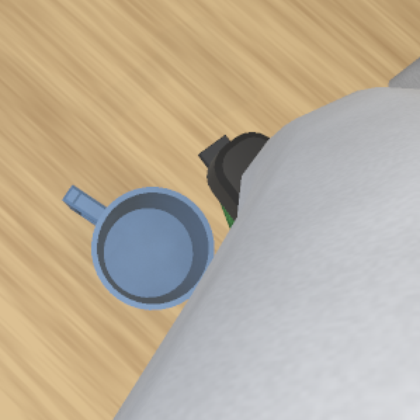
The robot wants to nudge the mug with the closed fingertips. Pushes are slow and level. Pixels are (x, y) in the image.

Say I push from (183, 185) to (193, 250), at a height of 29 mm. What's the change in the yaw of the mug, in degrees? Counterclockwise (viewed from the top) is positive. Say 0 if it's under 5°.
-43
